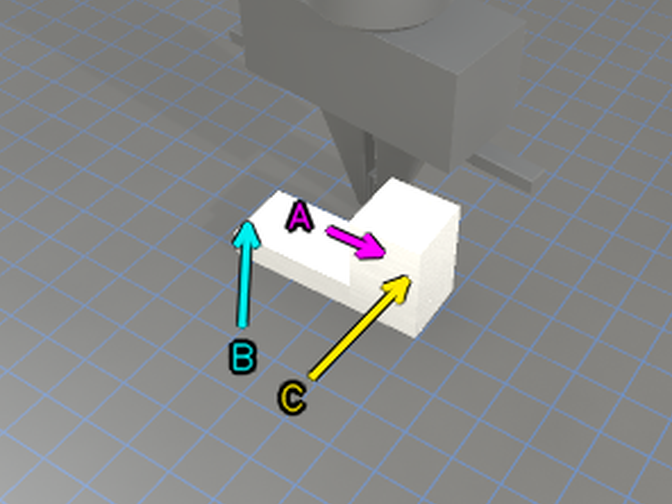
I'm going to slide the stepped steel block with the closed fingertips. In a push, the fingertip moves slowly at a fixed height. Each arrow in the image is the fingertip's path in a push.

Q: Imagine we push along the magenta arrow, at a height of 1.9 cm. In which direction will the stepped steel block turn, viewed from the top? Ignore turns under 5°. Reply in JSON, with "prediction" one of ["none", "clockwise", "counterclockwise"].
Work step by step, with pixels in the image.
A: The push goes from (330, 230) to (380, 253).
In the image, it goes mostly right.
The center of mass is at (371, 254). Projected to the push's height, it's at (371, 248).
The push's line passes through the center of mass.
Pushing right, through the center of mass, slides it with almost no turn.
Answer: {"prediction": "none"}
